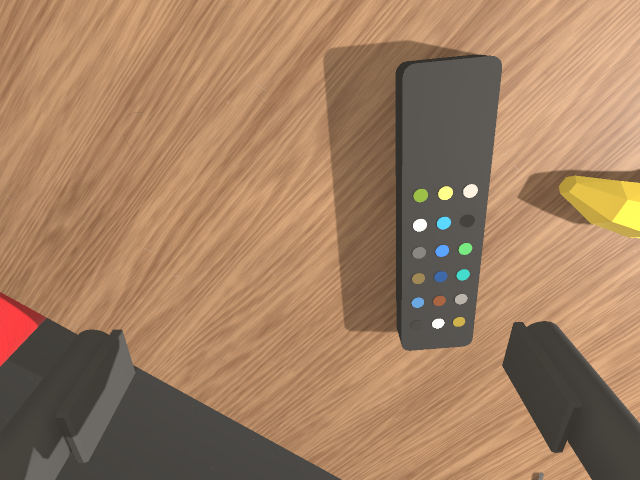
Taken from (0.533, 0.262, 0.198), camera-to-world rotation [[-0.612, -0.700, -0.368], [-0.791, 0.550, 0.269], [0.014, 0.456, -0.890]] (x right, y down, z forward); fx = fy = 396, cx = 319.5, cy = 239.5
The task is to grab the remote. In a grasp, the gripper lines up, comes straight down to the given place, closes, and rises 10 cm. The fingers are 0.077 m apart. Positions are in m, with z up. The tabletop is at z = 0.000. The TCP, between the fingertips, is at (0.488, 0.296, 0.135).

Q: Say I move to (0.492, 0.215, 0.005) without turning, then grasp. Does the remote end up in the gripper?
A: No.

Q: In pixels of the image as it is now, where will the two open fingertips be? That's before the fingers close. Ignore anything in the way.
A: (368, 48) and (543, 46)
